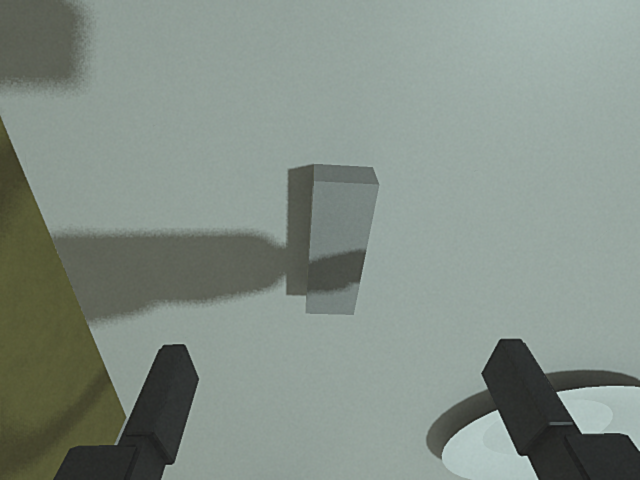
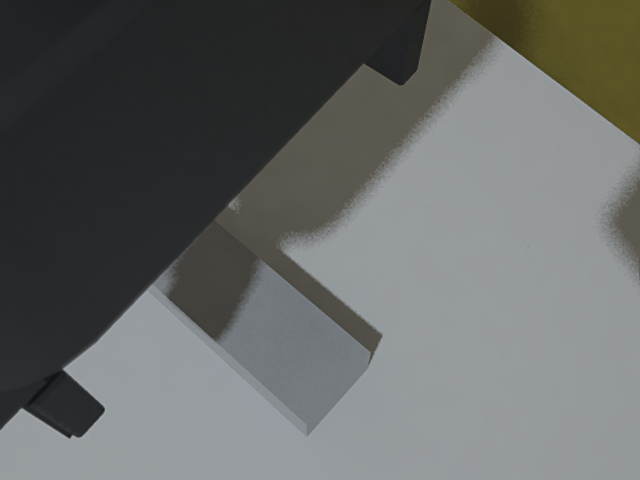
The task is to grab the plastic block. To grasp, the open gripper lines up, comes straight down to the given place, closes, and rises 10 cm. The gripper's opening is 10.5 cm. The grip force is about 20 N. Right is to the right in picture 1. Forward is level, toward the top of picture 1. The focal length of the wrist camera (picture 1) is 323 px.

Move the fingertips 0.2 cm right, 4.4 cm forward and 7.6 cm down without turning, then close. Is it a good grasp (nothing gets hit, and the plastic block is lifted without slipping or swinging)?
Yes

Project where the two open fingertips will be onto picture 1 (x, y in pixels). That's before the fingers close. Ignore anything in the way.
(224, 158) and (450, 157)
